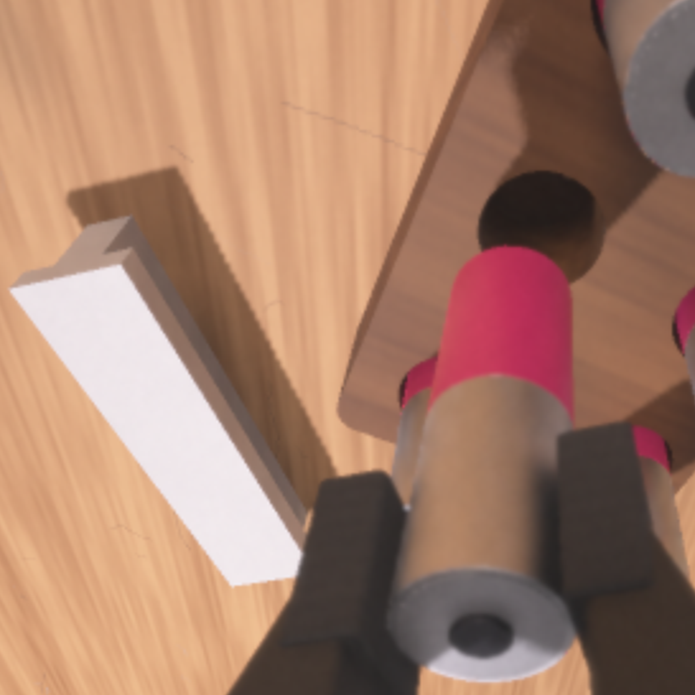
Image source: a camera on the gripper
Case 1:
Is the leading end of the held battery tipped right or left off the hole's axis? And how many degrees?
2° right

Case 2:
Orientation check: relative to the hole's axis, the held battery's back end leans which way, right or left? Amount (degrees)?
2° left
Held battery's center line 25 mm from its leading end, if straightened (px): (510, 388)
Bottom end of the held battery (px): (511, 301)
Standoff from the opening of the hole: 17.7 mm
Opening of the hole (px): (541, 234)

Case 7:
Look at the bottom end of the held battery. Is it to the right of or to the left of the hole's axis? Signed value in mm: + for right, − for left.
-5.5

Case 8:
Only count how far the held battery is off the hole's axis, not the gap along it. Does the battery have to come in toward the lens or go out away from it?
in
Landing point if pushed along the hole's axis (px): (512, 252)
